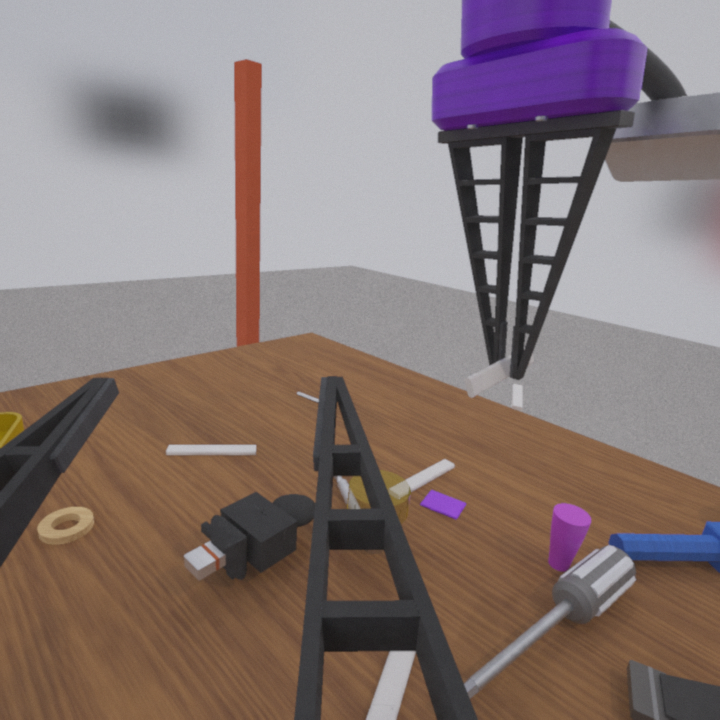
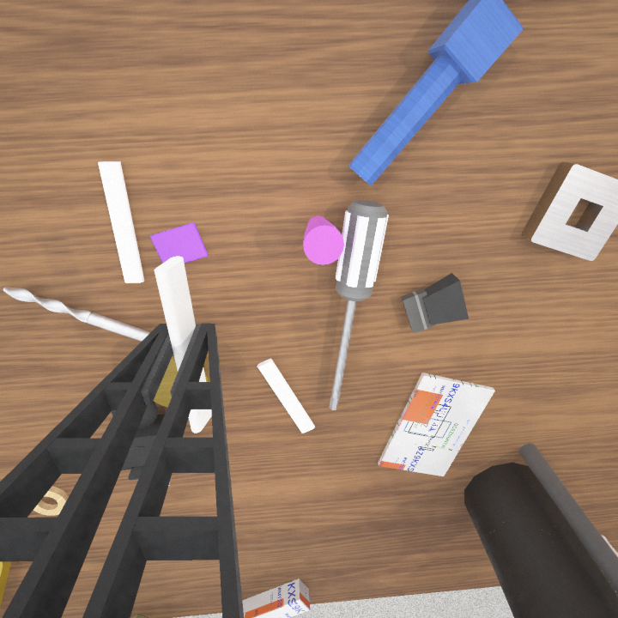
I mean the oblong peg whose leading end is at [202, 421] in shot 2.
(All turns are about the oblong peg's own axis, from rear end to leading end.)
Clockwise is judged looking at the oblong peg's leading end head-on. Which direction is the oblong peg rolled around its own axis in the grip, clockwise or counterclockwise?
Counterclockwise
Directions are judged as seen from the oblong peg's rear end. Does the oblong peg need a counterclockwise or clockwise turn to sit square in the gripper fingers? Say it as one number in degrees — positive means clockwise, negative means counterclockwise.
-19
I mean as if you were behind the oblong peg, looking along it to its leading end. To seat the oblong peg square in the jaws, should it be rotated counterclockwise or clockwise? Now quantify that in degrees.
Counterclockwise, 19°
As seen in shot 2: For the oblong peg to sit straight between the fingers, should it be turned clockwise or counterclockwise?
Counterclockwise
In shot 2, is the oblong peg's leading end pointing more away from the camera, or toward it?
Away
